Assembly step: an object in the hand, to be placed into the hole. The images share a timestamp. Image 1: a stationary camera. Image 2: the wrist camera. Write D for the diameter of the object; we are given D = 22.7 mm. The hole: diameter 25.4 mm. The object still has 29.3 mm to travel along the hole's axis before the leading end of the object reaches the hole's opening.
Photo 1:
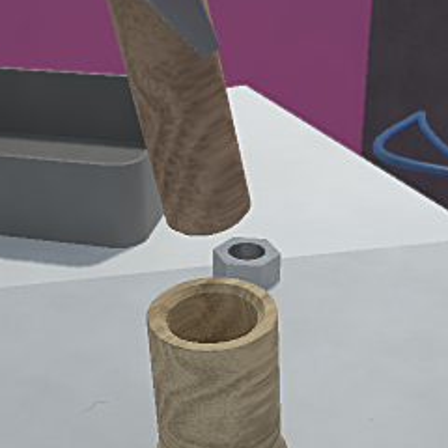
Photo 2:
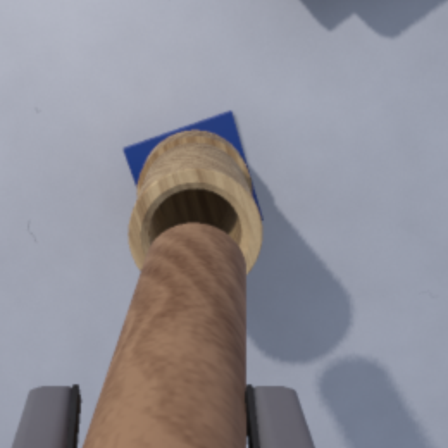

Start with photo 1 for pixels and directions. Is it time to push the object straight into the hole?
Not yet. Tilt the object's tail end 9° right, pivoting on its tip. Shift the object 1.2 mm left. Then guide it straight in.
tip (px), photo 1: [209, 217]
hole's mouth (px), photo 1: [211, 311]
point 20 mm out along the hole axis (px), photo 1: [207, 249]
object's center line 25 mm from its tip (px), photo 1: [189, 131]
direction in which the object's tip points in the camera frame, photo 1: [0.24, 0.86, 0.46]
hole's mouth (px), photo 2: [195, 236]
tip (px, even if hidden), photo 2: [195, 266]
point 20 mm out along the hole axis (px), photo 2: [195, 259]
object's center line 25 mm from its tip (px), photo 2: [186, 325]
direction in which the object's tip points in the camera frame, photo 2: [0.13, -0.48, 0.87]
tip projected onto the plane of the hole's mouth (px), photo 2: [195, 231]
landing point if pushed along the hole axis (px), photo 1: [215, 310]
